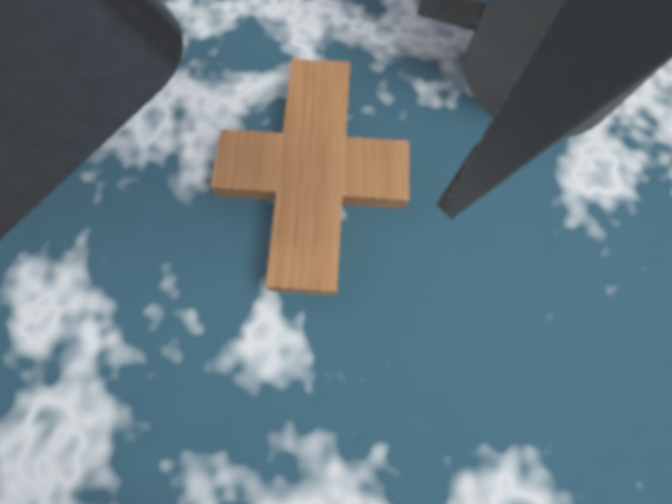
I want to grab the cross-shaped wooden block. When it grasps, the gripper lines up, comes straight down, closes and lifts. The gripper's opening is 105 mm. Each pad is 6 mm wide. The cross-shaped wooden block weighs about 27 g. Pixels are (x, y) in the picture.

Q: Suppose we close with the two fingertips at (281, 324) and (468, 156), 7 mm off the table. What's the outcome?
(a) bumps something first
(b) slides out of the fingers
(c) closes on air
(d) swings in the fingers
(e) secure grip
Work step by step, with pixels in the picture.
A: Way in: clear.
The fingers overlap it by 4 mm from their tips.
They meet a corner or a slope.
That's too steep for friction to hold.
Answer: b
